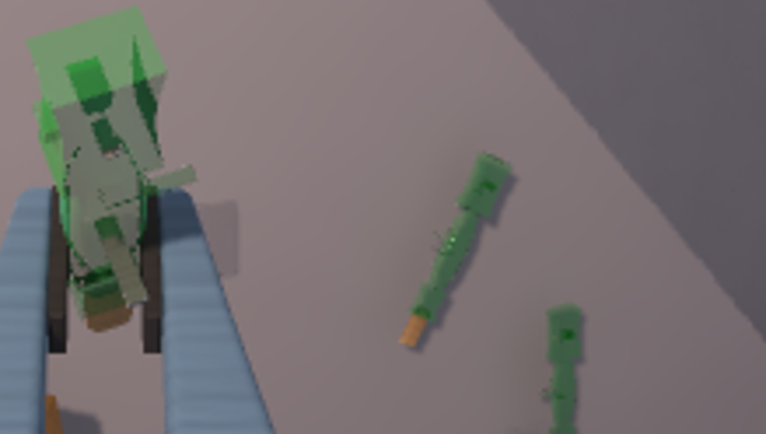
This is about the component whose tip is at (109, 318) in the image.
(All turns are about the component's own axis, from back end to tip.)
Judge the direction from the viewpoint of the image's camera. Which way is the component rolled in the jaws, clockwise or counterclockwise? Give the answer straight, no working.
counterclockwise
